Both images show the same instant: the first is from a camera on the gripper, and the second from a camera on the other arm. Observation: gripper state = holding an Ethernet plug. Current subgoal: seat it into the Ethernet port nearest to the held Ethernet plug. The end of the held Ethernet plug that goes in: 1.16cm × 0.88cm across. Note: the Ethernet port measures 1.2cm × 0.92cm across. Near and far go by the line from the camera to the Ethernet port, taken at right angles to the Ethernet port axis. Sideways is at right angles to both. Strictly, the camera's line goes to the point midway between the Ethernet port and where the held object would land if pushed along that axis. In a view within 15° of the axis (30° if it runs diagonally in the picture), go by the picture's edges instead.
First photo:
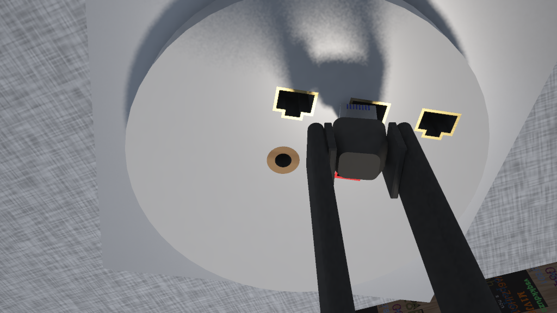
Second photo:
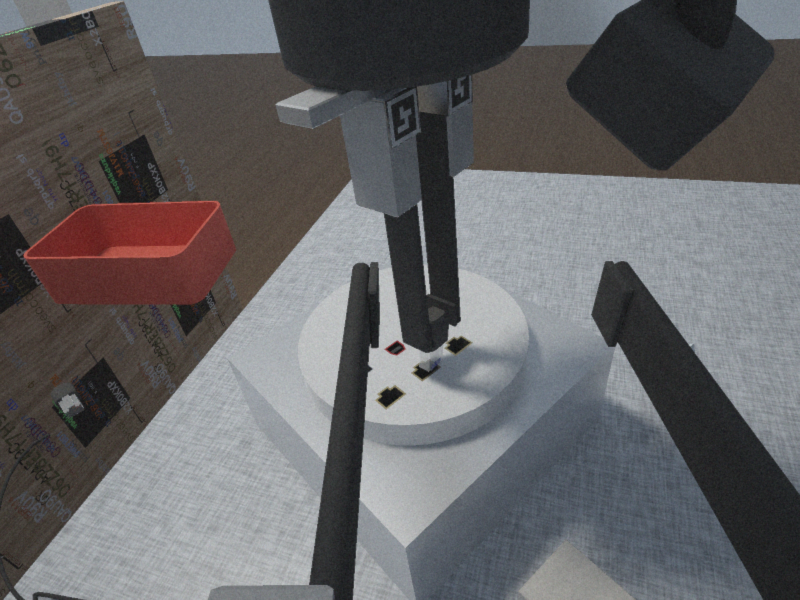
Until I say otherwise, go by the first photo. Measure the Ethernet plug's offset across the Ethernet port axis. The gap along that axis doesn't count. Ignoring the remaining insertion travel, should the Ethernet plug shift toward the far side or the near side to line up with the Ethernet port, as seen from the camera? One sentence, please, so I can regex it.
It should shift toward the far side.
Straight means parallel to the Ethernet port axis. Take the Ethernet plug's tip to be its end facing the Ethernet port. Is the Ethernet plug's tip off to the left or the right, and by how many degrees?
The right, 7°
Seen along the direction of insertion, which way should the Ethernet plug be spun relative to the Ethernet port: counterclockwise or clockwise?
It should be spun clockwise.
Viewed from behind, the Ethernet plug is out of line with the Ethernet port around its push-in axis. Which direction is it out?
Counterclockwise
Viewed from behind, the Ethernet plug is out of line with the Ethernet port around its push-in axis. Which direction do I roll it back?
Clockwise
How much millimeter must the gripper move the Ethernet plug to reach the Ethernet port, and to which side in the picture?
3.4 mm to the right
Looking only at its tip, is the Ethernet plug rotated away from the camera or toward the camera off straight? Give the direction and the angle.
Away from the camera, 4°
